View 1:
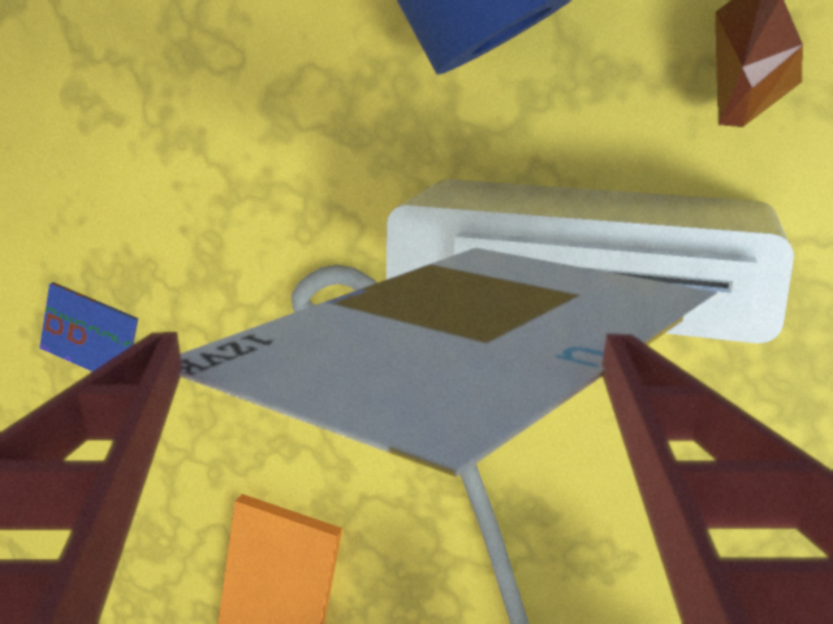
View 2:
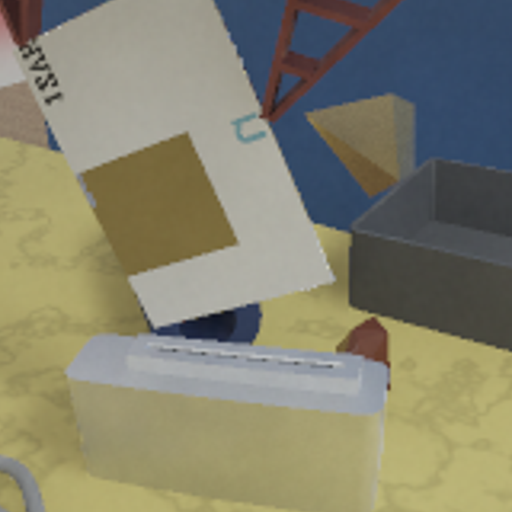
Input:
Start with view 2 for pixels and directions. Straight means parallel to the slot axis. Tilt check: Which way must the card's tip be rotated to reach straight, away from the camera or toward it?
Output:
The tip must be rotated 5° away from the camera.
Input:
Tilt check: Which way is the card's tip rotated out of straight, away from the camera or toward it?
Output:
The tip is rotated 5° toward the camera.
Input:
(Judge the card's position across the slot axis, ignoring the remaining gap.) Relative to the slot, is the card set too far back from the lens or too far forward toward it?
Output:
Too far back from the lens, 4.5 mm.
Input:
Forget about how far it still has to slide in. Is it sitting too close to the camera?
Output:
No
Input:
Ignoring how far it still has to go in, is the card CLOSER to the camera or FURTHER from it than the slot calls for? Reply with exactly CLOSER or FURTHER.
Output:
FURTHER
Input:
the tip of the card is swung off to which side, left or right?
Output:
right
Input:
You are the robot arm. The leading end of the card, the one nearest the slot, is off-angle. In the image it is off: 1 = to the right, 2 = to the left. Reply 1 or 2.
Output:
1
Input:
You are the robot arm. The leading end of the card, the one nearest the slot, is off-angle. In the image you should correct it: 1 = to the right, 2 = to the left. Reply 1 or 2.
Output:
2
